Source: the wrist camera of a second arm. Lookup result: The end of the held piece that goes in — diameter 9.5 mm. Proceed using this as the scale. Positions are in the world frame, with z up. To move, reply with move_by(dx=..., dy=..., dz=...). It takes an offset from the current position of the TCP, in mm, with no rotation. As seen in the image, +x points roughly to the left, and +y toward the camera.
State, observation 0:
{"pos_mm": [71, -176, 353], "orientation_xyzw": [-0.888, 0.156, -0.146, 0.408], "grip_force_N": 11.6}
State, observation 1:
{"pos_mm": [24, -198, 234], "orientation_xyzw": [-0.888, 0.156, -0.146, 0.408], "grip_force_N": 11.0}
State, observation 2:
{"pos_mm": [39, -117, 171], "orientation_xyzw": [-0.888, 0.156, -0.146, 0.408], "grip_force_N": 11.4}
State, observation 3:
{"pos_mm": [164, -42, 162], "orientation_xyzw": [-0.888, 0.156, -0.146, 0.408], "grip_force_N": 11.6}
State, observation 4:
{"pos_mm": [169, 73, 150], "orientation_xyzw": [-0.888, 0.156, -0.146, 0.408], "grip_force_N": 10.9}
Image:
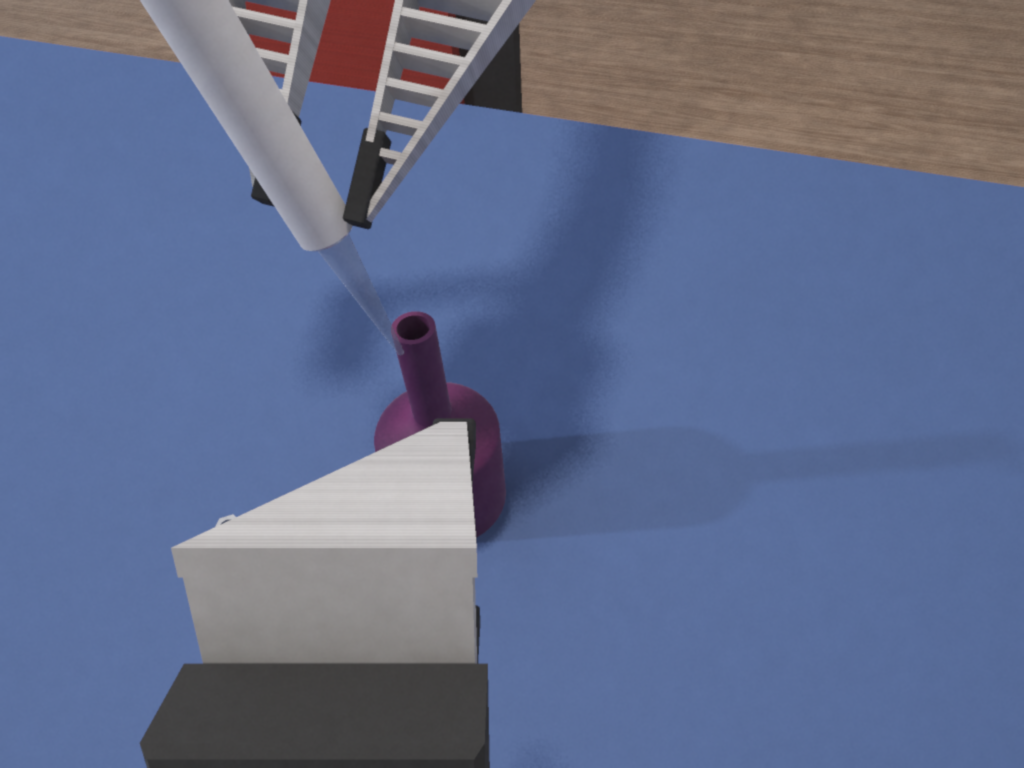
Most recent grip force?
10.9 N
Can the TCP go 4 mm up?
move_by(dx=0, dy=0, dz=4)
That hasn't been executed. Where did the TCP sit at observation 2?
[39, -117, 171]
